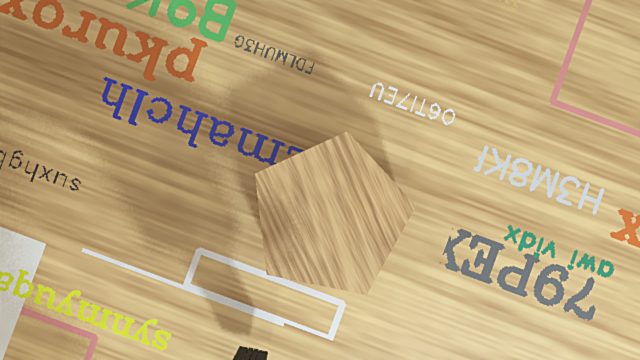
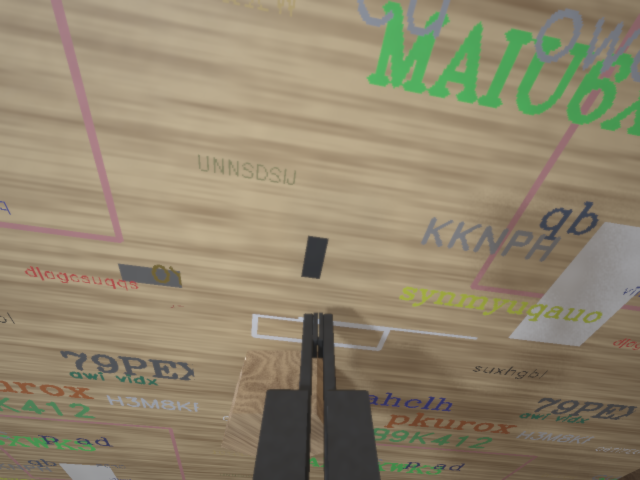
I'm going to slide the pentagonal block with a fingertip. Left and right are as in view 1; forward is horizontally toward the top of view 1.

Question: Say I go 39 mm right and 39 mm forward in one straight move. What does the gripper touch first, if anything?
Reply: The pentagonal block
